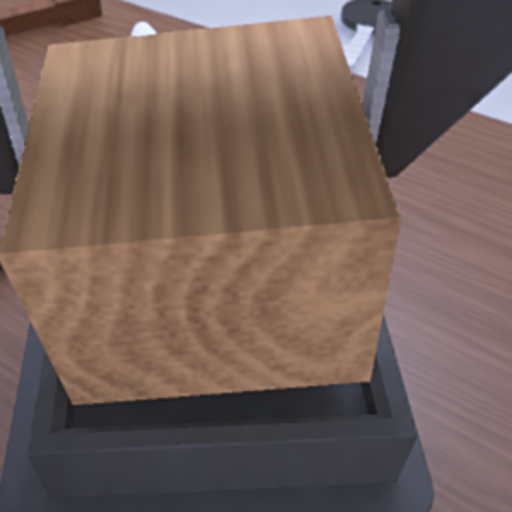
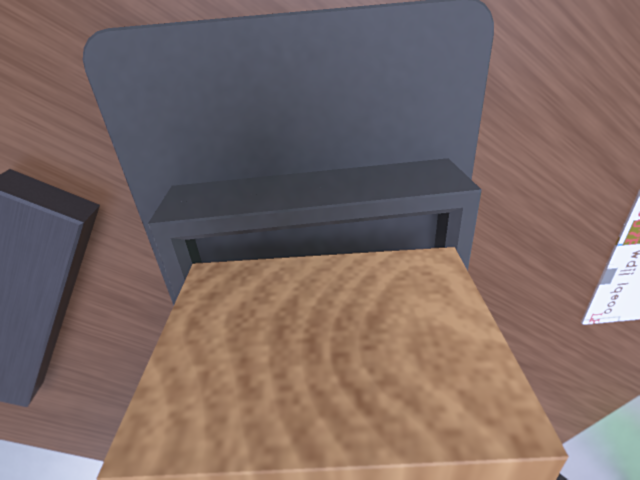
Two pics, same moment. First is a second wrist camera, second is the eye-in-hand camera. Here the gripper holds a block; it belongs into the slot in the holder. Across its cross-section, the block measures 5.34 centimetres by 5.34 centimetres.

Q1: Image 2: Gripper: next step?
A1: Swing the block's back end 4° right, pivoting on its leading end. Then push it straight in.
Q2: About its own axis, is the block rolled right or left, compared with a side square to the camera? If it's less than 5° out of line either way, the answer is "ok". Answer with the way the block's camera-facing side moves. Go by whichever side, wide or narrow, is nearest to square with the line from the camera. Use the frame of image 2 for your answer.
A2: ok
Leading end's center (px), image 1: [213, 279]
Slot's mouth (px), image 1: [213, 293]
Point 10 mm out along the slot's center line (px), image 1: [212, 262]
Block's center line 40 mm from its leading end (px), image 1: [192, 121]
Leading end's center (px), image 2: [329, 343]
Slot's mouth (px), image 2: [327, 328]
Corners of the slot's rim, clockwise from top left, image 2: [182, 244], [452, 216], [430, 387], [235, 409]
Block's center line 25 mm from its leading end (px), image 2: [333, 448]
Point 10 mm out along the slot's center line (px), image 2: [331, 359]
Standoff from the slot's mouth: 5.0 mm
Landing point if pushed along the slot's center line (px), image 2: [327, 328]
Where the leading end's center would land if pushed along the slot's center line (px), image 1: [213, 294]
